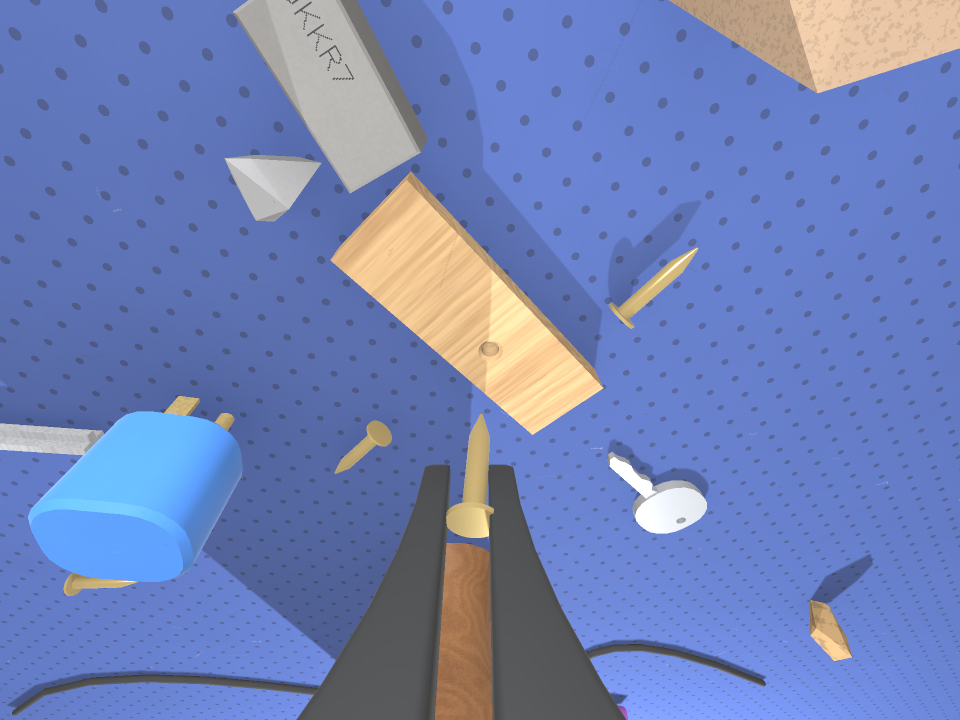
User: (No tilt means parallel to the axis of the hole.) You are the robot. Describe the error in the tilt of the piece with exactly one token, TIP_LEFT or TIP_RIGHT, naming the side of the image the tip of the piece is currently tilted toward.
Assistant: TIP_RIGHT
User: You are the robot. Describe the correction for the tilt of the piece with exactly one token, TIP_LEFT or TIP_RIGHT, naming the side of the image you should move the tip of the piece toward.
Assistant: TIP_LEFT
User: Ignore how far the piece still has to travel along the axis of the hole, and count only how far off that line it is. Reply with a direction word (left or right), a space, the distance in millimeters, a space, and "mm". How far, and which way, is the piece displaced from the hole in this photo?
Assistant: left 3.7 mm
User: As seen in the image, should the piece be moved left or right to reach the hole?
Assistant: Right
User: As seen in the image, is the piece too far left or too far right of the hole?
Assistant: Too far left
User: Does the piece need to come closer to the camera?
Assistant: No.
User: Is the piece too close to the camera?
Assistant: Yes.
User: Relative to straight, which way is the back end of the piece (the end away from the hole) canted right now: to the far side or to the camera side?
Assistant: Far side
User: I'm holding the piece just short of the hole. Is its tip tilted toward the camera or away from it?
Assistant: Toward the camera.
